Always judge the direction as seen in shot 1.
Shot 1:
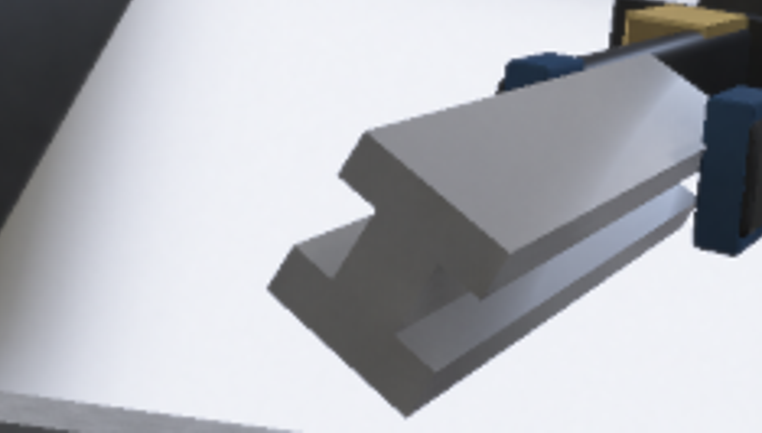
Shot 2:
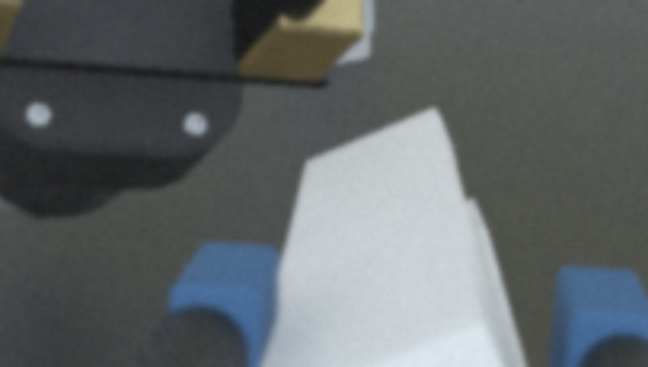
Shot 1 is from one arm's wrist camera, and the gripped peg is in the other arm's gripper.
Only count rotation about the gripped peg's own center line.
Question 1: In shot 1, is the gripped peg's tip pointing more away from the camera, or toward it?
toward
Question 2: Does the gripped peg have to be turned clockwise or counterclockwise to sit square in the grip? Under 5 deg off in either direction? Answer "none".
counterclockwise
